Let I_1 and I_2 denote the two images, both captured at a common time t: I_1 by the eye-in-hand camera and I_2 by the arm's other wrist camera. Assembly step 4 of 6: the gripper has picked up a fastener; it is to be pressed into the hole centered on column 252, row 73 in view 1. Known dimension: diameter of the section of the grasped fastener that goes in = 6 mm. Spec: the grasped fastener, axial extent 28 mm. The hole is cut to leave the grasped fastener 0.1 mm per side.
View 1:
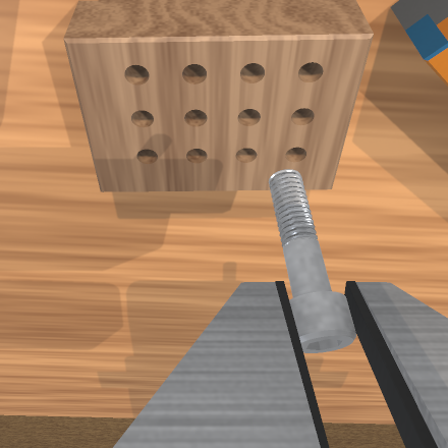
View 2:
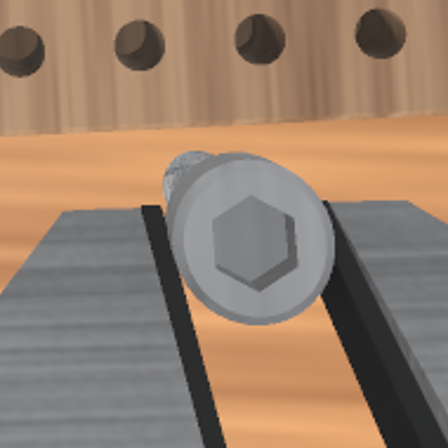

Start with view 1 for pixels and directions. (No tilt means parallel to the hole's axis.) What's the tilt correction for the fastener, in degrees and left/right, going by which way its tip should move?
2.7° right

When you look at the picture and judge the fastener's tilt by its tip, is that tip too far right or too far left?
The tip is too far left.

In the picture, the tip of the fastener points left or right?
left

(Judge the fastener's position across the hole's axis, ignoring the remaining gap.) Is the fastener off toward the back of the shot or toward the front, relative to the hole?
Toward the front

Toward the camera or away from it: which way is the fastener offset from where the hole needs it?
Toward

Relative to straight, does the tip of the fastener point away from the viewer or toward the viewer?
toward

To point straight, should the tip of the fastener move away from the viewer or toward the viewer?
away

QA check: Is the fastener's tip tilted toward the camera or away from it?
The tip is tilted 8.5° toward the camera.

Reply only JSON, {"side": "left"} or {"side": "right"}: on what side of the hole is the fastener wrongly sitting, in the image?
{"side": "right"}

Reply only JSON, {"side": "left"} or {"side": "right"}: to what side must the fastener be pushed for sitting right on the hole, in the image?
{"side": "left"}
